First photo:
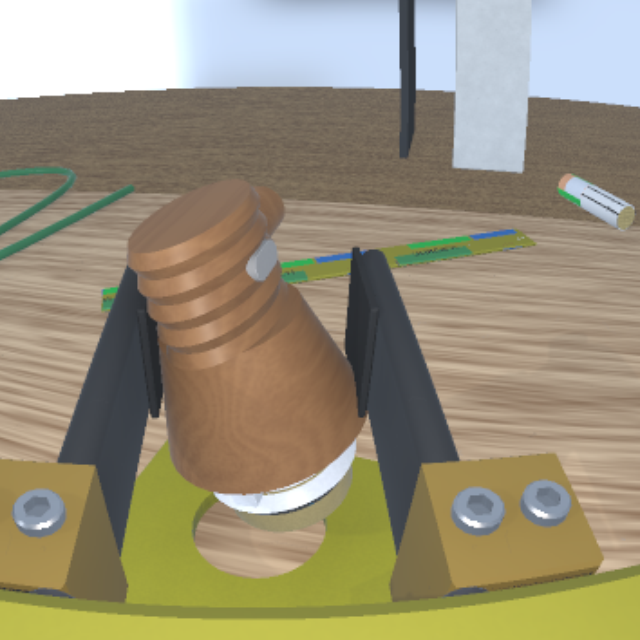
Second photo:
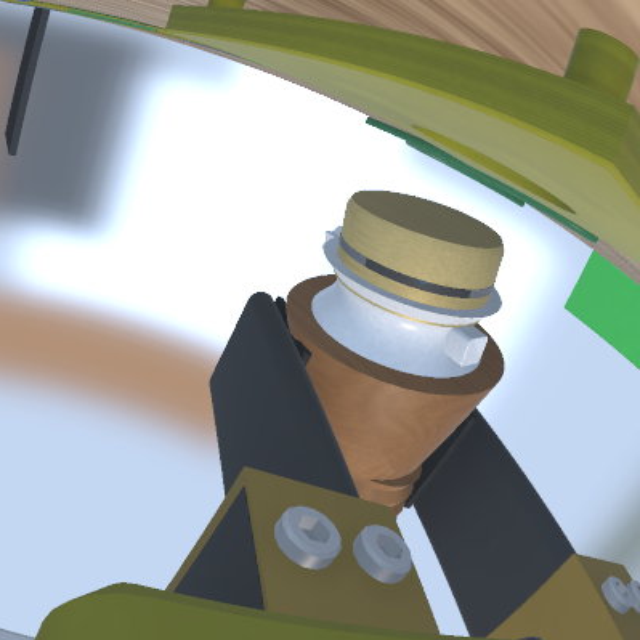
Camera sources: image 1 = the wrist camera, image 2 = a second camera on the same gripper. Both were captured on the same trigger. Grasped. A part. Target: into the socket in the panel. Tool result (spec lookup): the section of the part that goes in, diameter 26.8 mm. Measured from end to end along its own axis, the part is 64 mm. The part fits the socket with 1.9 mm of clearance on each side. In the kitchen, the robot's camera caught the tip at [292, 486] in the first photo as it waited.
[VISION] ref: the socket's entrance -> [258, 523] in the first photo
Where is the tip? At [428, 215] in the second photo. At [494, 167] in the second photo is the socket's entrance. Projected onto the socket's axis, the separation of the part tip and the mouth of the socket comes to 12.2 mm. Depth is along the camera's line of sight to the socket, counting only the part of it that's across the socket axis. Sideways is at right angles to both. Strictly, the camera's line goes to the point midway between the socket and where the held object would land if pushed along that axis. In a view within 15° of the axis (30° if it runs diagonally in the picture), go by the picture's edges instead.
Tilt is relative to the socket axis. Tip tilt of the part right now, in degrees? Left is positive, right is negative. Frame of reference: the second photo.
+10°
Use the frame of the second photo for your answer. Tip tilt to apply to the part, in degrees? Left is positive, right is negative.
-10°
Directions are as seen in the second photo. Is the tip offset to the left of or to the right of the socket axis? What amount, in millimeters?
Left, 7 mm
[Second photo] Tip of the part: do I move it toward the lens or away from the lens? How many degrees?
Away from the lens, 9°
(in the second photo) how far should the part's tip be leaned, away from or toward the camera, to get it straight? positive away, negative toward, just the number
+9°
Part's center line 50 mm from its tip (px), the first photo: [217, 286]
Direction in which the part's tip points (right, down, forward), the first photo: [0.29, 0.87, 0.40]
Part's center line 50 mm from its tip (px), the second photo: [352, 455]
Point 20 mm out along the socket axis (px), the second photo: [445, 274]
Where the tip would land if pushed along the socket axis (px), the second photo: [457, 146]
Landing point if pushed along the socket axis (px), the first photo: [293, 521]
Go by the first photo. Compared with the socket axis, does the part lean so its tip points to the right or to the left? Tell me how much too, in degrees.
Right, 13 degrees
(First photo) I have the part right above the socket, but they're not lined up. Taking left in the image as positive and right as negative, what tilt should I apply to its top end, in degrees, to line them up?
-13°
